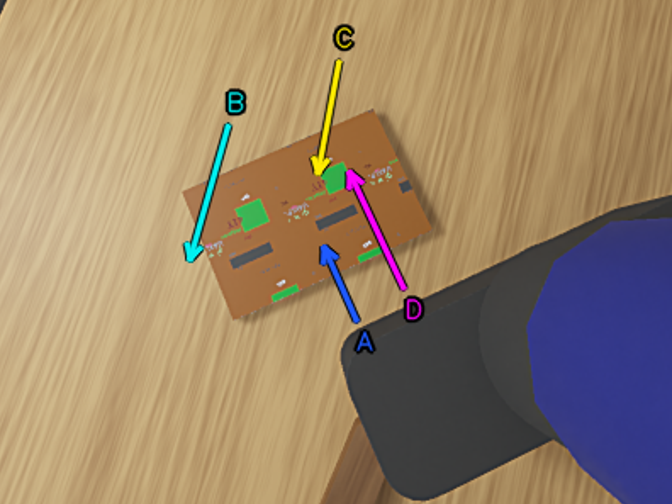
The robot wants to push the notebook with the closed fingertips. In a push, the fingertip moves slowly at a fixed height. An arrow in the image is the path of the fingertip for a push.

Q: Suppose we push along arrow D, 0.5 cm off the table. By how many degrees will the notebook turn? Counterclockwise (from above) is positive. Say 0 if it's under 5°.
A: 33
